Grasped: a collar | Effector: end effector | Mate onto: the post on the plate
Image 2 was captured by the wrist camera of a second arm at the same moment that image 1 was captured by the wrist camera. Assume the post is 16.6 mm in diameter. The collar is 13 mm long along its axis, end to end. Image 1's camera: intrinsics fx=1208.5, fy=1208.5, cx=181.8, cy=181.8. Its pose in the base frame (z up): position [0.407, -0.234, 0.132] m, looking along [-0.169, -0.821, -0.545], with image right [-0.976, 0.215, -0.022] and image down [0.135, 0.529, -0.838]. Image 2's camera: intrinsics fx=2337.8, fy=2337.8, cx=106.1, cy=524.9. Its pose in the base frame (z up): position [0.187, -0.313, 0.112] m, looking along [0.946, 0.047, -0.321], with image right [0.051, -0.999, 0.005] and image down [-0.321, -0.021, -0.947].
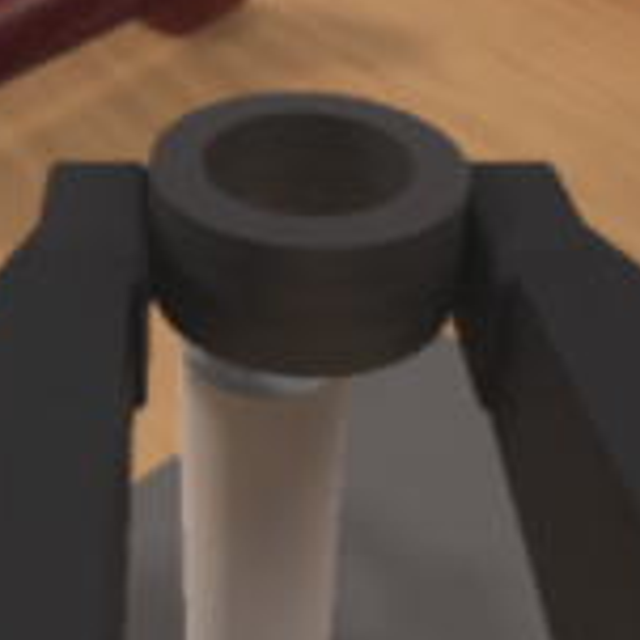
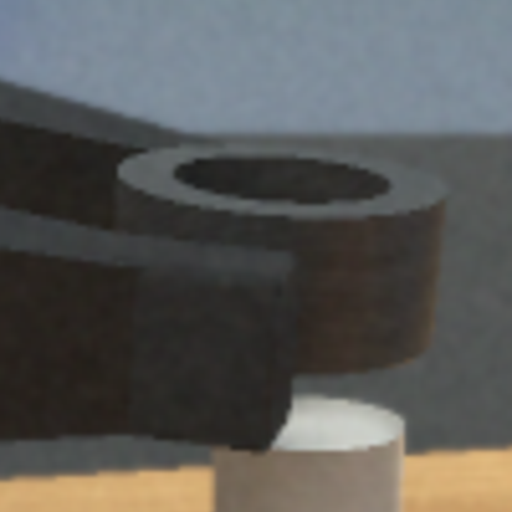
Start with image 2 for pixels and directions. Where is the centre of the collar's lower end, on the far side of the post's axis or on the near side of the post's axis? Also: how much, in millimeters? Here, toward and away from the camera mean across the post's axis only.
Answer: near side, 2.5 mm
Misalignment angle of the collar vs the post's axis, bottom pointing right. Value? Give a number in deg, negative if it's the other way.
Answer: -3
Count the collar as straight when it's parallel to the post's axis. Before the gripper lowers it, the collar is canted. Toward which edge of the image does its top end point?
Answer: Right
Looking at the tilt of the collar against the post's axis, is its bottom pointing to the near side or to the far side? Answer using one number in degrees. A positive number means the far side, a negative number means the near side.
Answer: 2
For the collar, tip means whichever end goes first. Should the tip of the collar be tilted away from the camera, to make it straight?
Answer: No
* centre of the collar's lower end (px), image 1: [300, 284]
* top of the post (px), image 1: [263, 338]
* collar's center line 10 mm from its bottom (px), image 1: [306, 189]
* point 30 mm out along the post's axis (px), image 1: [268, 61]
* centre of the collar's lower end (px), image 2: [270, 329]
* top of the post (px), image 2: [309, 423]
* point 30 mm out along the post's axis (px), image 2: [321, 72]
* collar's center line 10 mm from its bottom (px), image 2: [279, 213]
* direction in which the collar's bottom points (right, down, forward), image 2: [-0.05, 0.93, 0.35]
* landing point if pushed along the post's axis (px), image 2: [267, 430]
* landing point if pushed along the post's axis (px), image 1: [297, 358]
